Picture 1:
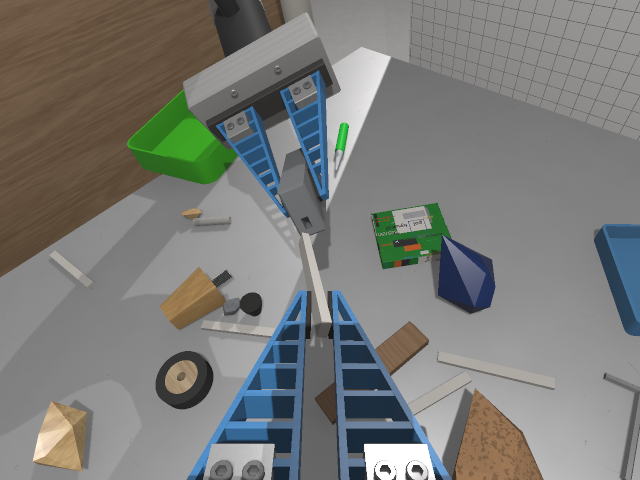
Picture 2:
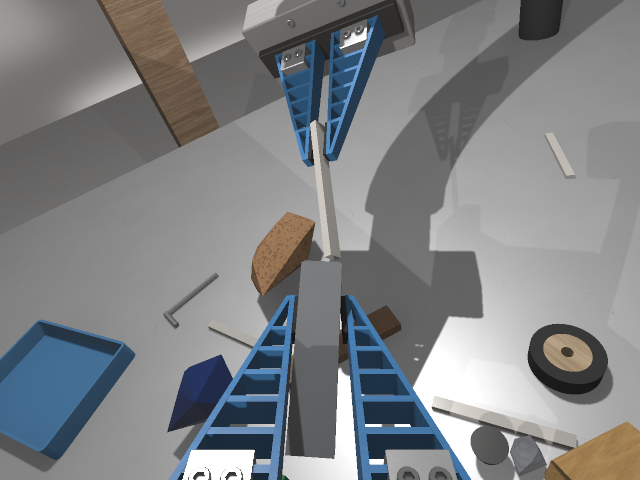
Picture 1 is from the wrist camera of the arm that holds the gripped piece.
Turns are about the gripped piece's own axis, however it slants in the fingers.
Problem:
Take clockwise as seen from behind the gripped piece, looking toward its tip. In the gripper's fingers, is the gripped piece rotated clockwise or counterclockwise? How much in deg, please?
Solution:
Clockwise, 15.4°
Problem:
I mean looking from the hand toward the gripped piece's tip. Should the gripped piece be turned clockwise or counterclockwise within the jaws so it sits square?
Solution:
Counterclockwise
